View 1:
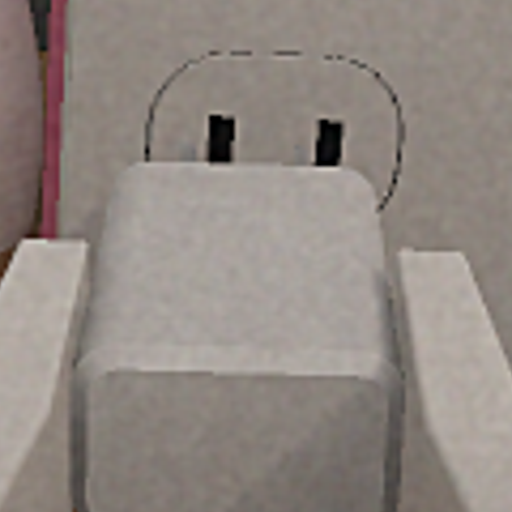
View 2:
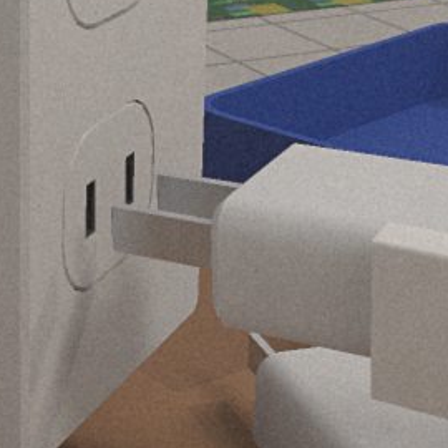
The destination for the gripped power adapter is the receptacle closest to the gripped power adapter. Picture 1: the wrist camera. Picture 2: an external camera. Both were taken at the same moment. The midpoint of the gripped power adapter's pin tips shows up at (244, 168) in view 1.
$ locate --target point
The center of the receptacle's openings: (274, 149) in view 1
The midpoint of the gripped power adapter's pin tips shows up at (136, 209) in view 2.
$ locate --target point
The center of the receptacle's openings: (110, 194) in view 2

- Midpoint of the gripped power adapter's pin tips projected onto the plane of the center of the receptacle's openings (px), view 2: (98, 202)
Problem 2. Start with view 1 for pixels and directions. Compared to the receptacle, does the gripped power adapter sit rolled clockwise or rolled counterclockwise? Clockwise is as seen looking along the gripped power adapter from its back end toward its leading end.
Counterclockwise
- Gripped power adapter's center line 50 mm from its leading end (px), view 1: (237, 410)
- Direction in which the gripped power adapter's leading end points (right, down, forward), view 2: [-0.86, -0.11, 0.50]
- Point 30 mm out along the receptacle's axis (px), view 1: (297, 280)
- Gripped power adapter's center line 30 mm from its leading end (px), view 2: (344, 247)
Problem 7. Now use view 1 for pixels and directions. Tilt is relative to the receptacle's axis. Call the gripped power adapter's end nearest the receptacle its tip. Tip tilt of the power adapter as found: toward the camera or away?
As found, the tip is tilted 3.1° away from the camera.
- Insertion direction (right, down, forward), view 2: [-0.90, -0.13, 0.43]
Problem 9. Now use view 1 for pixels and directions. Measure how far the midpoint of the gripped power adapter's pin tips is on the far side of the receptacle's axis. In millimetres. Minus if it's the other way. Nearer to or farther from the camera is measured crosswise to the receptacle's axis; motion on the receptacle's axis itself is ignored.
-1
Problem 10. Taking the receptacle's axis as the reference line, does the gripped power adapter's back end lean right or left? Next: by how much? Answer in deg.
Left, 3.8°
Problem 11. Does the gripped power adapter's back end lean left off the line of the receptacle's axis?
Yes
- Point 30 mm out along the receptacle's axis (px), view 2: (316, 232)
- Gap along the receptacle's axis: 6 mm
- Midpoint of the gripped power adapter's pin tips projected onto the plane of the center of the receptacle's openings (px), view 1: (241, 147)
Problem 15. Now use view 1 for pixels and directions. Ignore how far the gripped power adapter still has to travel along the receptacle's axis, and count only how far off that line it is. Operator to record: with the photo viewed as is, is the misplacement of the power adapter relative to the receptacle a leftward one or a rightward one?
Leftward
